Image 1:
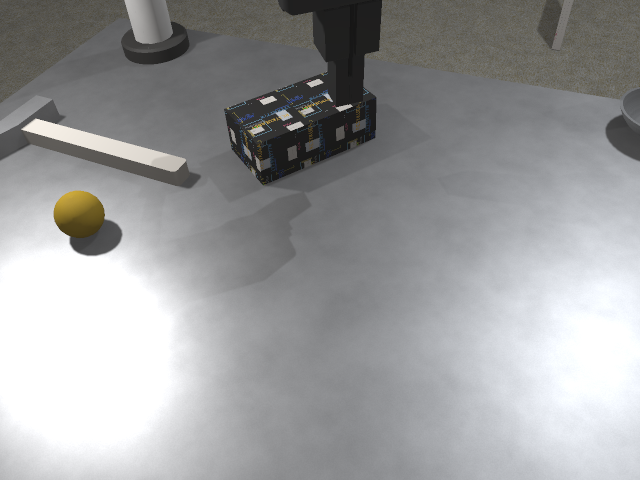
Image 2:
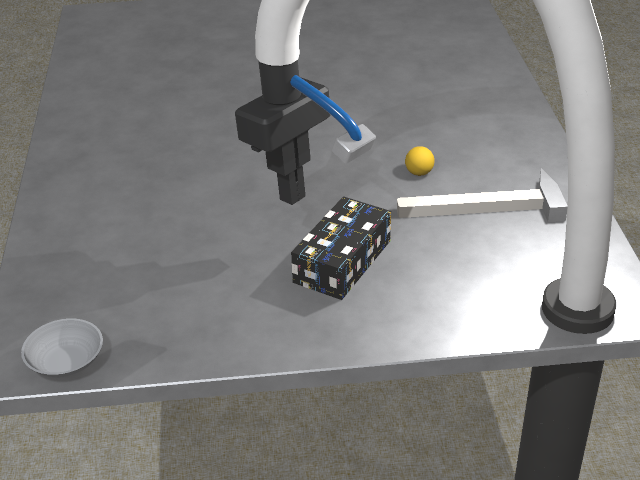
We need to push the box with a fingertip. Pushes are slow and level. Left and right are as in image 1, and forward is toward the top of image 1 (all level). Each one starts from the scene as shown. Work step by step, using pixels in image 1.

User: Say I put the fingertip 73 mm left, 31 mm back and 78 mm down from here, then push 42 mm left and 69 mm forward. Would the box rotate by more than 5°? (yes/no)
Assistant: Center of mass: (302, 123)
Path: (273, 186) to (237, 145)
Looking along the push, its line passes 67 mm left of the center of mass.
Pushing on the left turns it clockwise.
Answer: yes

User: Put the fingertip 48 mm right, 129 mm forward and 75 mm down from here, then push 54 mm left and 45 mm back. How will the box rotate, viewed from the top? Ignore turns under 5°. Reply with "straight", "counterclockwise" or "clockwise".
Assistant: Center of mass: (302, 123)
Path: (383, 91) to (338, 115)
The line of the push goes through the center of mass.
That leaves almost no lever to turn it.
Answer: straight
